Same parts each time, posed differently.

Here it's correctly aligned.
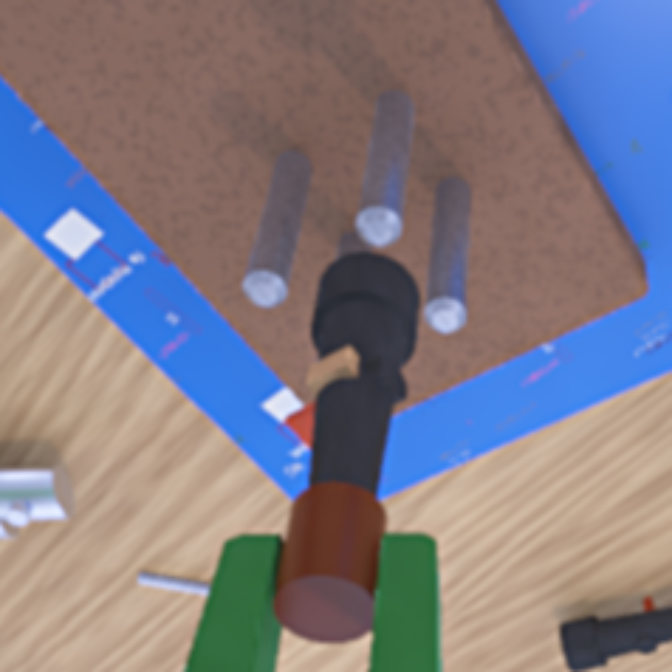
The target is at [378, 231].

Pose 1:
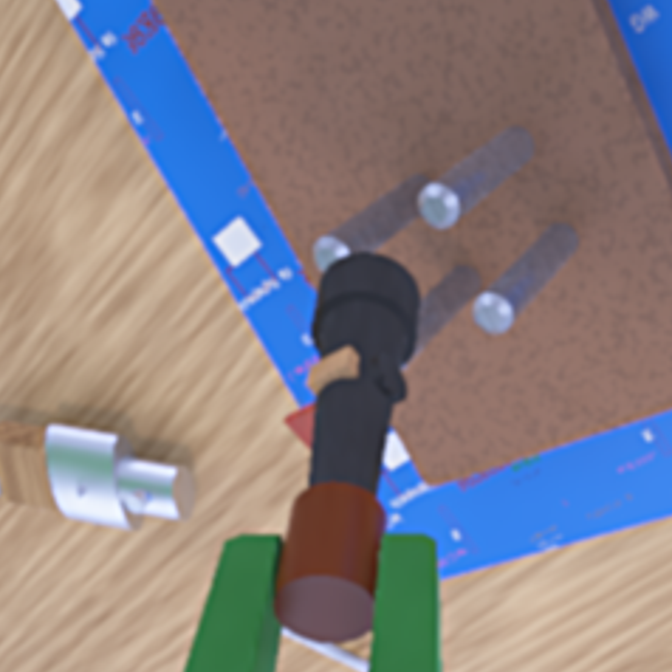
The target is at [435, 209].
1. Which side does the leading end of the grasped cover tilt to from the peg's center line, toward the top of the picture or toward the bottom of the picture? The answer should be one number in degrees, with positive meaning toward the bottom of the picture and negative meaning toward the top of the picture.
-13
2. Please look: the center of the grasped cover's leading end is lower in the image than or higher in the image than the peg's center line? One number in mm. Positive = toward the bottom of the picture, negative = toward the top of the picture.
5.5
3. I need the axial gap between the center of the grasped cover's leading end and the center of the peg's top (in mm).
25.9 mm

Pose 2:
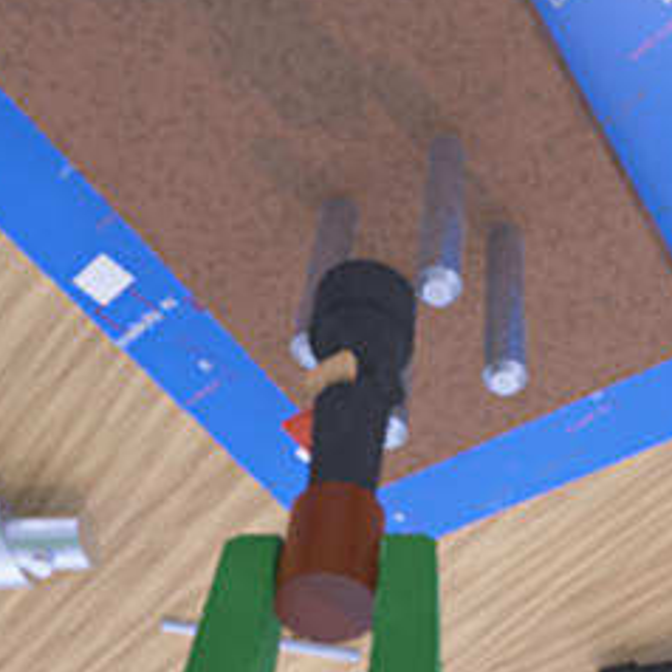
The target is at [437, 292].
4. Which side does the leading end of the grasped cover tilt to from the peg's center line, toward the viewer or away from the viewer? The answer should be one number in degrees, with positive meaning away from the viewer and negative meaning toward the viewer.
2
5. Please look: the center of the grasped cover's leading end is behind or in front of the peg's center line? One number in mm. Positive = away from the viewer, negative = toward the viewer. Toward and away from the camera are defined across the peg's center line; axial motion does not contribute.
3.3
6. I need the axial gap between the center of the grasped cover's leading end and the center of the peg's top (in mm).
0.4 mm

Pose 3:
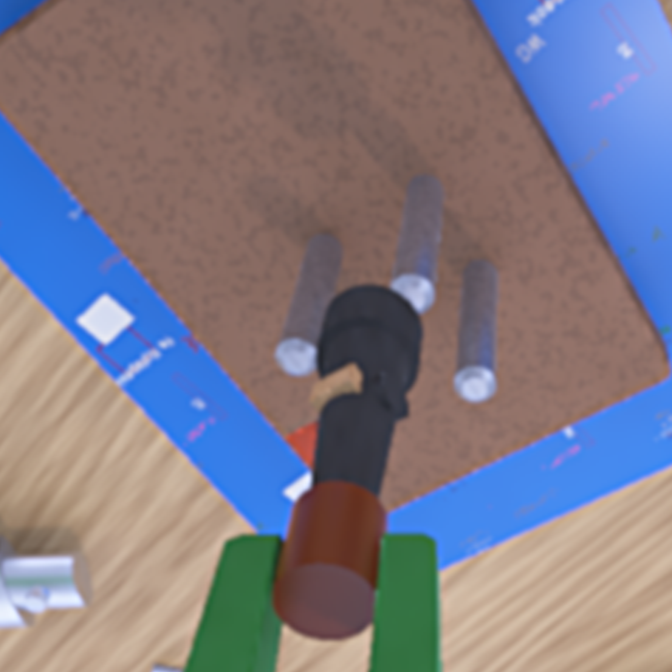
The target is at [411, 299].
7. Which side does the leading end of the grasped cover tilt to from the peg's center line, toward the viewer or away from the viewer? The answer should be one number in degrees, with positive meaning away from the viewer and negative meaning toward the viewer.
0
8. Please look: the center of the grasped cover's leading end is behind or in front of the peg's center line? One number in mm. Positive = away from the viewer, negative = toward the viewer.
-0.5
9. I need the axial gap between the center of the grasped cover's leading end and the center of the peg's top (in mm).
12.4 mm

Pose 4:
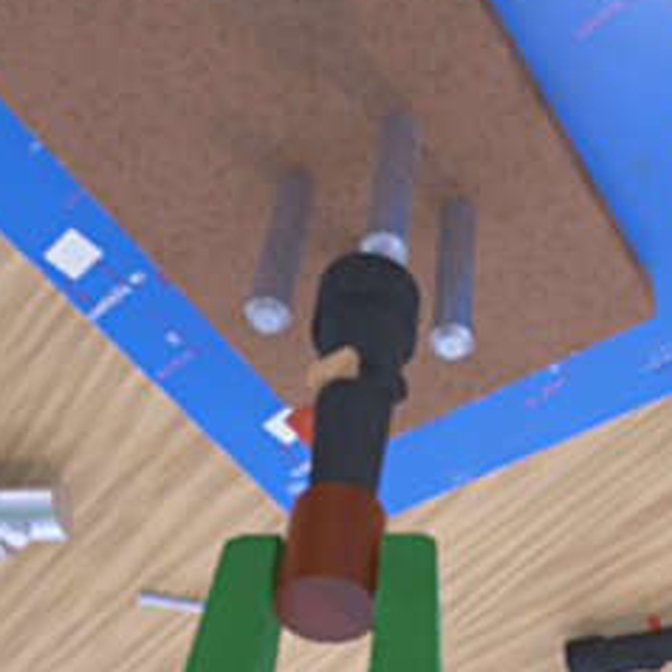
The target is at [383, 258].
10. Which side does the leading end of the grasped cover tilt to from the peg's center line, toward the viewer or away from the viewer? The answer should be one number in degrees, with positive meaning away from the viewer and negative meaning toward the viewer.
0
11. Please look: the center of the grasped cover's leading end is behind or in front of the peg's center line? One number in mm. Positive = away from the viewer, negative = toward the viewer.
-0.6
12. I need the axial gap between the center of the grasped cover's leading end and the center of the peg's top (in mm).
11.4 mm

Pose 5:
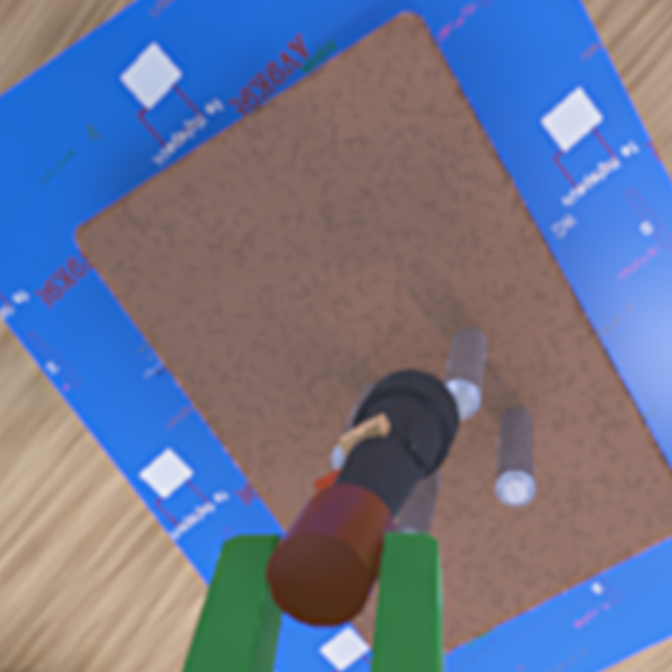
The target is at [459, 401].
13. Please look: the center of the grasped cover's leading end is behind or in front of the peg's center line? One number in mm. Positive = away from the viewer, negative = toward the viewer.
-2.3
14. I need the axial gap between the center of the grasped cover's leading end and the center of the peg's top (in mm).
20.8 mm

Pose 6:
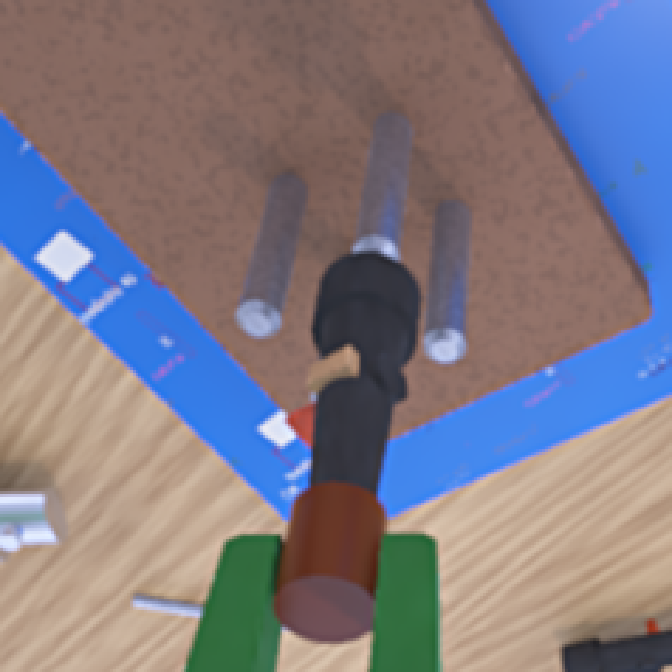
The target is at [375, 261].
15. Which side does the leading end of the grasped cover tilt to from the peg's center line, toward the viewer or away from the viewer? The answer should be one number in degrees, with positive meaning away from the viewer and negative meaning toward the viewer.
0
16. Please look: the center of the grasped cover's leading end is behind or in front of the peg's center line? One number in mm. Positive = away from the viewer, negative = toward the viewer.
0.0
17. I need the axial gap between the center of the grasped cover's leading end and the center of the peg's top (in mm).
9.0 mm

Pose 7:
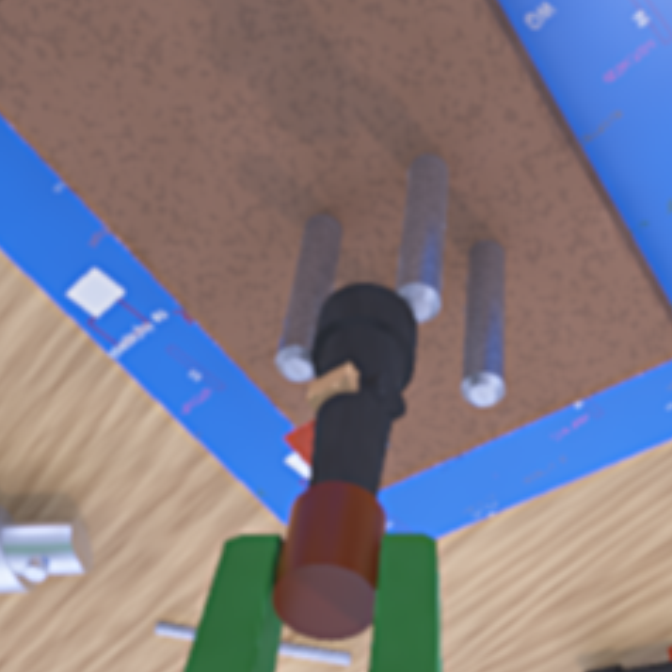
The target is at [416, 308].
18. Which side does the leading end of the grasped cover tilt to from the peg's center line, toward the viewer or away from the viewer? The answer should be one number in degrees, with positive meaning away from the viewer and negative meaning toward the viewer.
6
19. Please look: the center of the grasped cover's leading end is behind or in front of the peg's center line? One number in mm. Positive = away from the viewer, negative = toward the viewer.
2.0
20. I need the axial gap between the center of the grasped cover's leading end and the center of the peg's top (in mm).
3.7 mm
